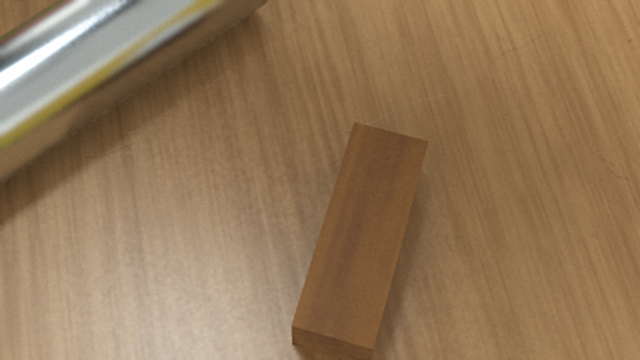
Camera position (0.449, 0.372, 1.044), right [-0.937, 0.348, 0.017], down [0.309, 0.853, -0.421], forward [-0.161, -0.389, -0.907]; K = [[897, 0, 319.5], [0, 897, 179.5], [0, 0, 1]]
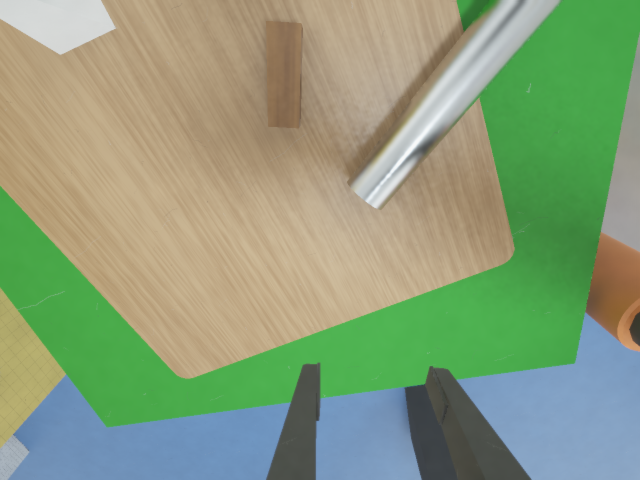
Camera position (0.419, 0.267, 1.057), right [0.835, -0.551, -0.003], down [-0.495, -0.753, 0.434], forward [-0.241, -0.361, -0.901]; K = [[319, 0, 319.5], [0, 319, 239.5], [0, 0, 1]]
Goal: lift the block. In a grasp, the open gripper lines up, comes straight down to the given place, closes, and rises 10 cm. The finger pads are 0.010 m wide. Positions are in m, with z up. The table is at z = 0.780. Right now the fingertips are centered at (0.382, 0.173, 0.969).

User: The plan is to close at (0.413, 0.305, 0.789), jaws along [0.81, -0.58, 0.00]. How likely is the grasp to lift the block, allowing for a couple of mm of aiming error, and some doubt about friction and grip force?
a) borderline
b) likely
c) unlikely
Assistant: b
